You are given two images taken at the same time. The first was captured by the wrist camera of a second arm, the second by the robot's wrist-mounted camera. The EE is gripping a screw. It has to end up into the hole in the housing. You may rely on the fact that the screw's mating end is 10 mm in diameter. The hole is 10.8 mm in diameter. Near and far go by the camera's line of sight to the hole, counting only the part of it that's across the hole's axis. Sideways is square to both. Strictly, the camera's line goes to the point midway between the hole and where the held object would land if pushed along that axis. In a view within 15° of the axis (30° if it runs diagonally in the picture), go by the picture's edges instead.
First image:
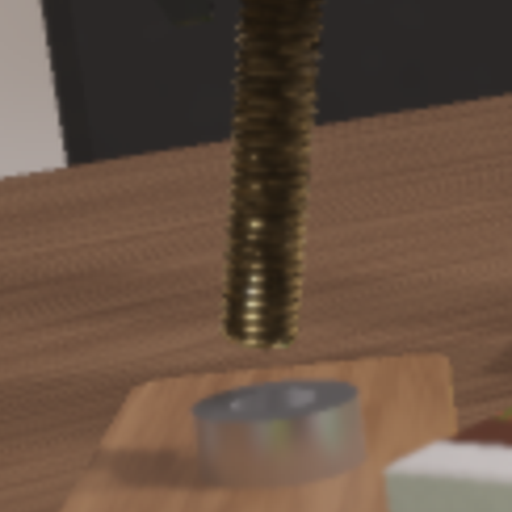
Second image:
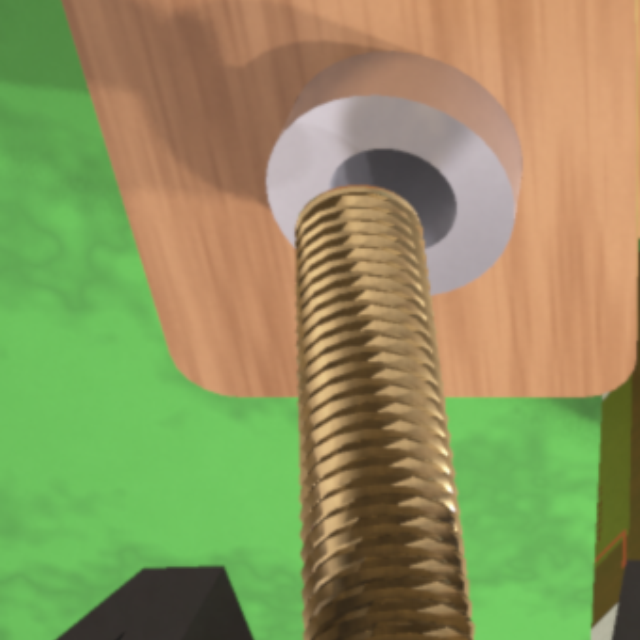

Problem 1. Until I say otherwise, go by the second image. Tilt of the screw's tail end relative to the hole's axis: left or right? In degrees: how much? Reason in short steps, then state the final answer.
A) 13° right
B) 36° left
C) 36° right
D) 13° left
Tip at (359, 229)
30 mm back along its center line: (381, 517)
If it were straight, that would be at (272, 489)
The difference has a component of 113.7 px right
At about 16.49 px/mm, that's 113.7 / 16.49 = 6.9 mm
Its tail end leans asin(6.9 / 30) = 13° that way, so its tip points left
Answer: A
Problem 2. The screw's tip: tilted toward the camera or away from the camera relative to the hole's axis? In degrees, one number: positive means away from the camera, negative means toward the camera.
-2
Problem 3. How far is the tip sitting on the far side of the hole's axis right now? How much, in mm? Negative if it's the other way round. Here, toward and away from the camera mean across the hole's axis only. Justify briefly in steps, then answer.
The second image: tip at (359, 229), hole at (393, 202)
The first image: tip at (258, 336), hole at (275, 400)
Let g be the gap along the axis, d the offset away from the second image's camera, and s the offset to the right in the second image
s ≈ -1.9 mm
In the second image it looks 3.0 mm out along the axis: 0.56 g + 0.83 d + 0.01 s = 3.0
In the first image it looks 8.0 mm out along the axis: 0.97 g - 0.2 d - 0.1 s = 8.0
Solving: g = 7.7 mm, d = -1.6 mm
Answer: -1.6
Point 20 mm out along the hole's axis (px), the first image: (254, 239)
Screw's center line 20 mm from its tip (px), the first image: (269, 178)
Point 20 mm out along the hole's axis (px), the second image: (350, 342)
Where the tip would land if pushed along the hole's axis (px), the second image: (375, 181)
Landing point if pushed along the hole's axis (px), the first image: (266, 397)
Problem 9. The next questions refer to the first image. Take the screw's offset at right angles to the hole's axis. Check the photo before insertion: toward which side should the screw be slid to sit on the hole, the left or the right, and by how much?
The right, 1.0 mm
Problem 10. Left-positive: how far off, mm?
1.0 mm
